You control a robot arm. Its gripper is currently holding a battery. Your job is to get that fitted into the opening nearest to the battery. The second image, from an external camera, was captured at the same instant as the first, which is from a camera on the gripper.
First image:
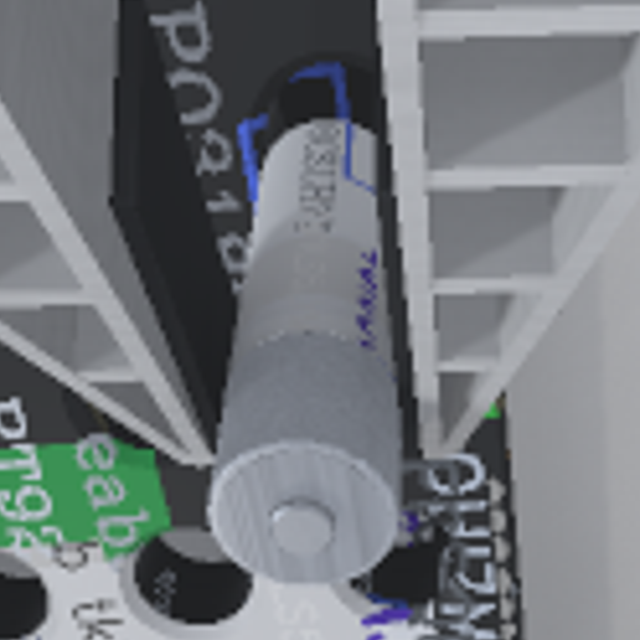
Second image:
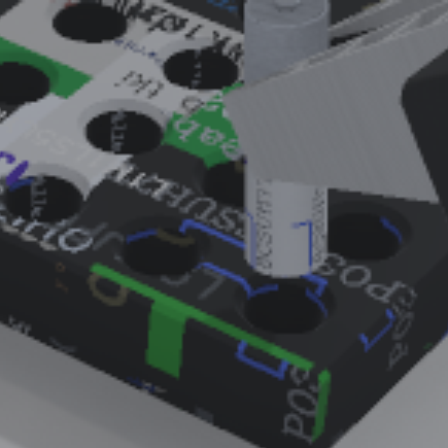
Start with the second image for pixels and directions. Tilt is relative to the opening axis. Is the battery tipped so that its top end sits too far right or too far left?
left
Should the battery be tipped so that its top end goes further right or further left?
right
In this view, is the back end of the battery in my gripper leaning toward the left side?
Yes
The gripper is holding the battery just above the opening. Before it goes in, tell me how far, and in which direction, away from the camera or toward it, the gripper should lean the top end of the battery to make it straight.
4 degrees, toward the camera
